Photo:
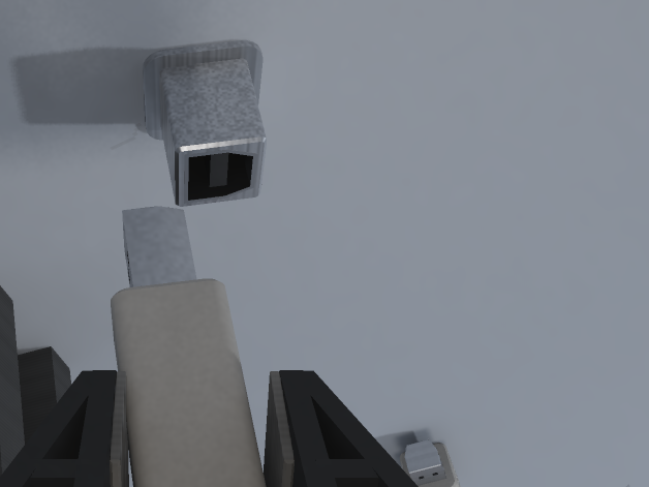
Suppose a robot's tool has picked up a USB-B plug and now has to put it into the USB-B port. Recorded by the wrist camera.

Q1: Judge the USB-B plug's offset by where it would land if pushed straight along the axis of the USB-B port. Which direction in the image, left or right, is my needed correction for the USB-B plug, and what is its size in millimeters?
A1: Right, 9.1 mm
